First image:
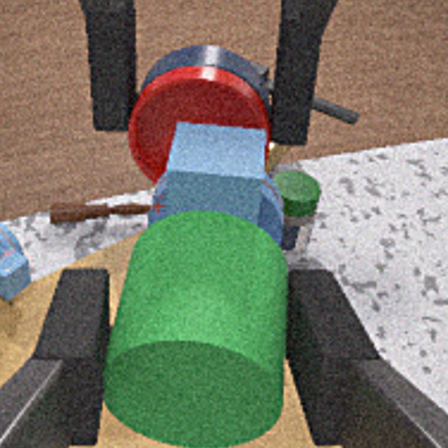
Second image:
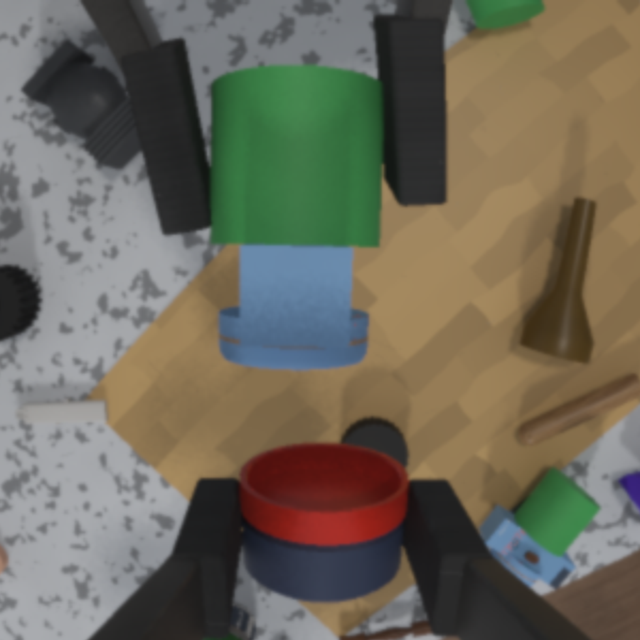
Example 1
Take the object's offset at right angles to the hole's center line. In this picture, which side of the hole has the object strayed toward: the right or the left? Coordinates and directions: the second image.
It has strayed toward the left.

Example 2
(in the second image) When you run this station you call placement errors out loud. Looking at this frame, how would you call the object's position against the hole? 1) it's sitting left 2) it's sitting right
1

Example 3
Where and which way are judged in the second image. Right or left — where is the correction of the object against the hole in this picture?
Right

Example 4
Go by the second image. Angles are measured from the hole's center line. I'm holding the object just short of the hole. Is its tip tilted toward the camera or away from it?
Toward the camera.

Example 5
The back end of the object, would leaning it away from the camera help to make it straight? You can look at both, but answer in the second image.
No

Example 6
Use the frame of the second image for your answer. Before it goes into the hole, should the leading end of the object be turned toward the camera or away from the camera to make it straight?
away
